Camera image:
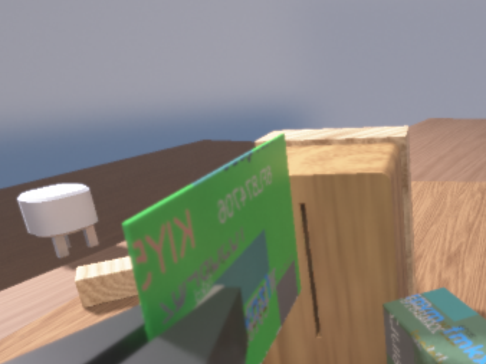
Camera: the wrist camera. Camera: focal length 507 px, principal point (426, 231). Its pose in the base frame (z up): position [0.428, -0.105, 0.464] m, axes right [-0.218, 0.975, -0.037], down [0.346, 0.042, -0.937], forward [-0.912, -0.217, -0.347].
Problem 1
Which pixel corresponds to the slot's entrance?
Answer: (310, 273)

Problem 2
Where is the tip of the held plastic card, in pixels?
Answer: (292, 215)

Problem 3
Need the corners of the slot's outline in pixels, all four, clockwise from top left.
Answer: (299, 206), (304, 206), (320, 335), (316, 335)

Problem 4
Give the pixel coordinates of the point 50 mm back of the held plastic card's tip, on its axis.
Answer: (236, 282)

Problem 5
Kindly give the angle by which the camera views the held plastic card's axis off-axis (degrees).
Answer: 24°

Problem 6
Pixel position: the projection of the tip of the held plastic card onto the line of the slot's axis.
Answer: (300, 293)

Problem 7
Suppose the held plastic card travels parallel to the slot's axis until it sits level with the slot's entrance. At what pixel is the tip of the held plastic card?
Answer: (303, 201)

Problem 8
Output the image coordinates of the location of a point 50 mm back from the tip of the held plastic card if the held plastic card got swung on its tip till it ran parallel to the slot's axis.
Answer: (237, 283)

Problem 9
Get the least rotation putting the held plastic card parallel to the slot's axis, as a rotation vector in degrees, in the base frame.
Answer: [0, 0, 0]

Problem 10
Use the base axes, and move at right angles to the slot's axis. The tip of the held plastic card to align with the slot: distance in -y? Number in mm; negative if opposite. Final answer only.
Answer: 0.7

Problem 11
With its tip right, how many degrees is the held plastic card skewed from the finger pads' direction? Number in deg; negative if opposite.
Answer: 0

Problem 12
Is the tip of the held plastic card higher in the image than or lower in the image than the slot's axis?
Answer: Higher

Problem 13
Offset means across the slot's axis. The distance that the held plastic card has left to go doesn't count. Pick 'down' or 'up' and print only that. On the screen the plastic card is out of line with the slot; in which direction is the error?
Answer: up

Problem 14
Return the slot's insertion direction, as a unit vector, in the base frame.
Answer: [-0.98, -0.21, 0.00]

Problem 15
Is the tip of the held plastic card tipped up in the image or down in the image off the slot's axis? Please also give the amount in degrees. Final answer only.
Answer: 0°

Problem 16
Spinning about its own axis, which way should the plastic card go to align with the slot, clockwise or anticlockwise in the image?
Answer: It should go anticlockwise.

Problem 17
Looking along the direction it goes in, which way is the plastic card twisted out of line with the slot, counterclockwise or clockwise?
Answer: It's twisted 2° clockwise out of line.

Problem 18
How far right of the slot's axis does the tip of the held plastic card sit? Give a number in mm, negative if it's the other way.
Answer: -0.3

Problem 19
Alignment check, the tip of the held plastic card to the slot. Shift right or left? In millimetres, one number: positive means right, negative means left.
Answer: 0.3

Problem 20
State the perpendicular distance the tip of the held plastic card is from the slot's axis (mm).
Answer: 28.3 mm
